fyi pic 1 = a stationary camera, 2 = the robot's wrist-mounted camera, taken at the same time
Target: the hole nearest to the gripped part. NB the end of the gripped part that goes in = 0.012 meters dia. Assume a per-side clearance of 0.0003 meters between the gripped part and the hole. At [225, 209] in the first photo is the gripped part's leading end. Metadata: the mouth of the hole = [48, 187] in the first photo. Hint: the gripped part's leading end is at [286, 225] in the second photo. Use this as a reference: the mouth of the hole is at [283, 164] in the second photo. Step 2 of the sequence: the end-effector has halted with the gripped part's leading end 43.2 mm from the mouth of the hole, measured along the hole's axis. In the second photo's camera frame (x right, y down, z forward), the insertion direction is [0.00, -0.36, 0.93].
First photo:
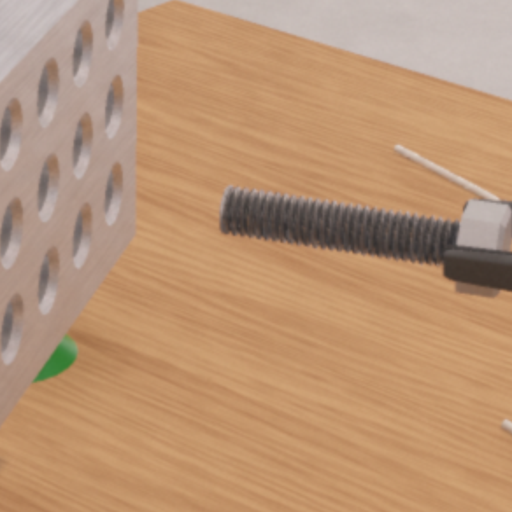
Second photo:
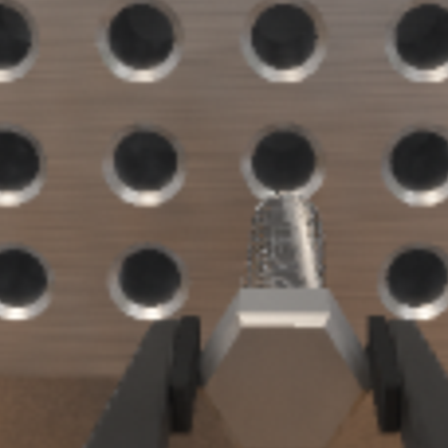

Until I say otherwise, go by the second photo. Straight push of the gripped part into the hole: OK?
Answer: Yes. It's lined up and straight, so guide it straight in.
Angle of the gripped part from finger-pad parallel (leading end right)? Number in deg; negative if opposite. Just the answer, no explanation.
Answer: 1
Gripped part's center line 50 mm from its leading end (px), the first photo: [435, 241]
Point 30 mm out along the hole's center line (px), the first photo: [170, 202]
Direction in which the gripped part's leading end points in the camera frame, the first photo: [-0.96, -0.13, 0.24]
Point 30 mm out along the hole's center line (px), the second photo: [285, 203]
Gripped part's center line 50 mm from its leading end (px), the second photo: [284, 338]
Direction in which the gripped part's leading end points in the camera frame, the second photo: [0.02, -0.39, 0.92]
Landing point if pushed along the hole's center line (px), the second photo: [283, 165]
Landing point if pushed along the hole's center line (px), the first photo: [48, 187]
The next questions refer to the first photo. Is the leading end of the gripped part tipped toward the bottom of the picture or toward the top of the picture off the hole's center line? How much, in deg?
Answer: Up, 2 degrees
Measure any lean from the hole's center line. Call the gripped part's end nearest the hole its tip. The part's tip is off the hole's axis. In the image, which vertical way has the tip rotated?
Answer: Up
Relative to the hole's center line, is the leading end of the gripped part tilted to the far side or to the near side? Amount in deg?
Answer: 0 degrees
